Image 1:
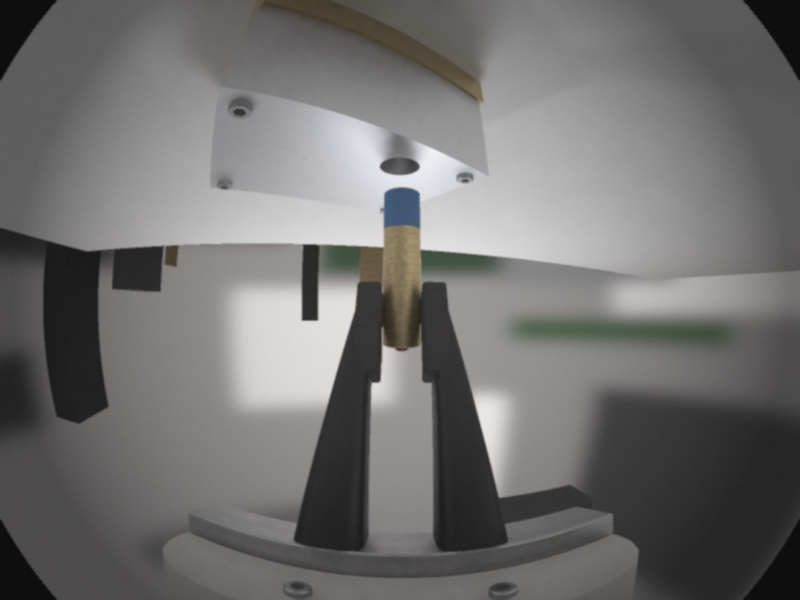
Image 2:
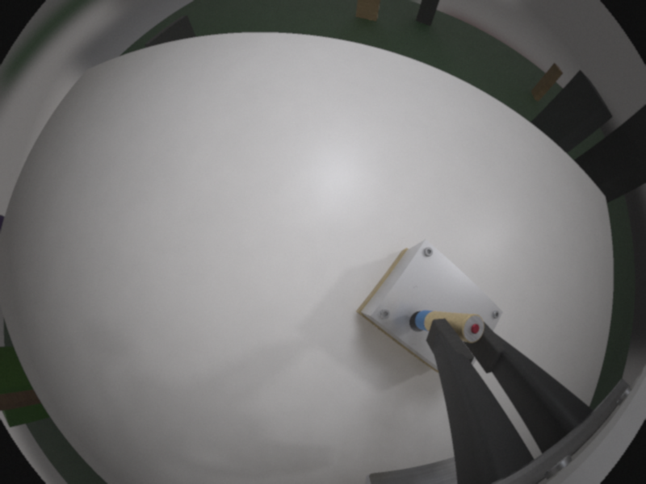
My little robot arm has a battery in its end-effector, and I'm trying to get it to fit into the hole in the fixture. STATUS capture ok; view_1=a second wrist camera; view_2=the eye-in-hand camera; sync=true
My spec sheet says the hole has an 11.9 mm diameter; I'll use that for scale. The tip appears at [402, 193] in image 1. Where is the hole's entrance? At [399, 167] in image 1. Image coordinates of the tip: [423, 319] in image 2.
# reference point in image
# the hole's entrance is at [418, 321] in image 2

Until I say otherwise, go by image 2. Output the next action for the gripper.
Shift the battery 1.5 mm down in the image and 1.0 mm farther from the camera. Then guide it straight in.
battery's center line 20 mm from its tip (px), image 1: [401, 259]
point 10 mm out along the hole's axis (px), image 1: [399, 197]
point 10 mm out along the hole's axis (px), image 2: [426, 323]
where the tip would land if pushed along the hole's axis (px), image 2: [417, 318]
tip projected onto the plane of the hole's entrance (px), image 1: [402, 169]
